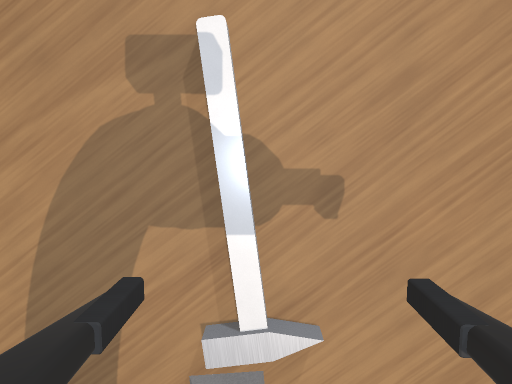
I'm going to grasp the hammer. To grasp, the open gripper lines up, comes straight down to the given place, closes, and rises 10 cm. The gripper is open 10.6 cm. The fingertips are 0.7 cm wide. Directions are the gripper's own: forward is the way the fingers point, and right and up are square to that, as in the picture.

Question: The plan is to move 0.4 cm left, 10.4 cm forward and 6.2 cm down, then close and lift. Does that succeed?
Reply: Yes

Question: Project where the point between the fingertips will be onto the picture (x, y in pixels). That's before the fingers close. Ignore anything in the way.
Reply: (264, 318)
